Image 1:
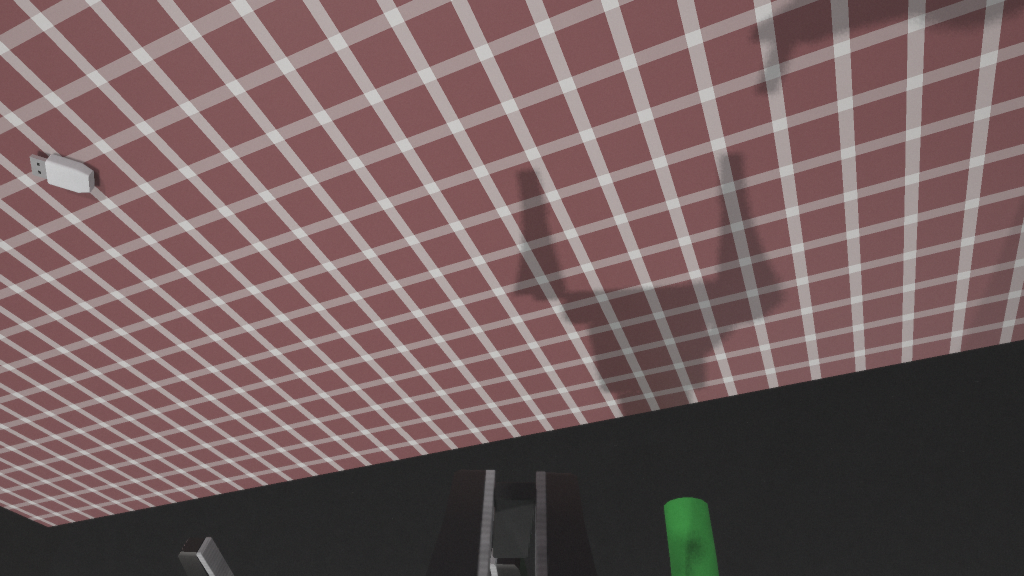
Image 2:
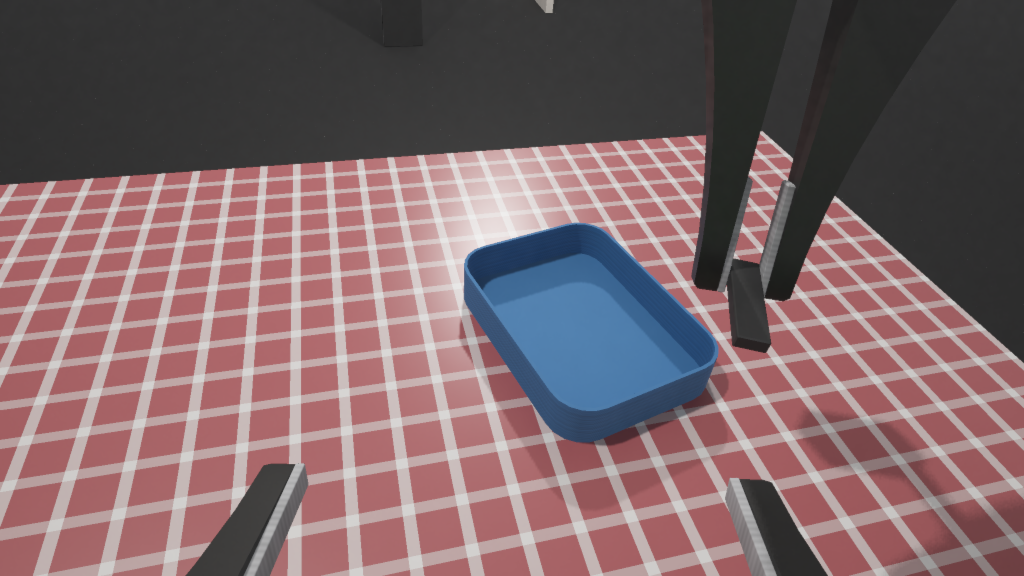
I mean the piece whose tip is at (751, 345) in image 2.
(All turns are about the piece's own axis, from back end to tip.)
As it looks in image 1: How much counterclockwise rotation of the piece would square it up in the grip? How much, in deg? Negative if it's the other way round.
-3

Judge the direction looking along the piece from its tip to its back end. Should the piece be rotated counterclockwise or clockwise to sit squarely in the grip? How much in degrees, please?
3° counterclockwise

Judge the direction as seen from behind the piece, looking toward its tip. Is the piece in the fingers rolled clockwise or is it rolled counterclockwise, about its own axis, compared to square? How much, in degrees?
3° counterclockwise
